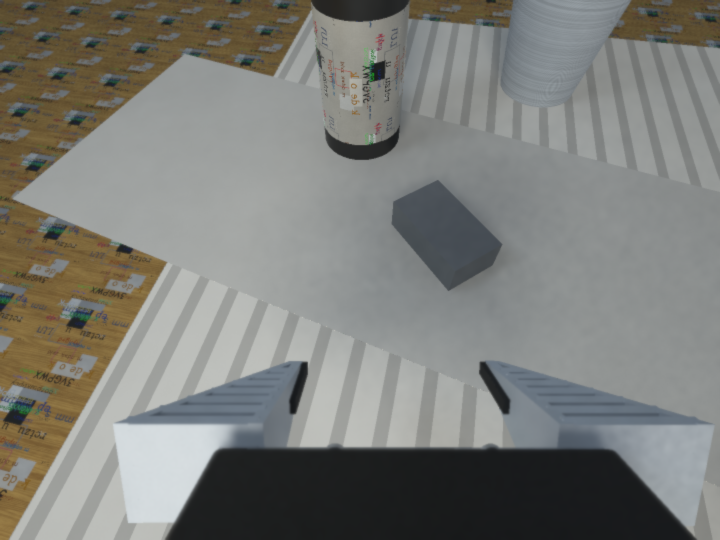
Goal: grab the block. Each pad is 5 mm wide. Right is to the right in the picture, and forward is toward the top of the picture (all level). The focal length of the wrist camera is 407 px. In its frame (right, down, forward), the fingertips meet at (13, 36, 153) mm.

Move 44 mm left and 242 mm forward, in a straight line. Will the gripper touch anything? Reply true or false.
true

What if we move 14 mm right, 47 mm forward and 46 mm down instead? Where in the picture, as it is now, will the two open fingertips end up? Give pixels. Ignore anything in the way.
(351, 310) and (471, 310)

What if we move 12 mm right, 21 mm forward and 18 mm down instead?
(344, 335) and (489, 335)
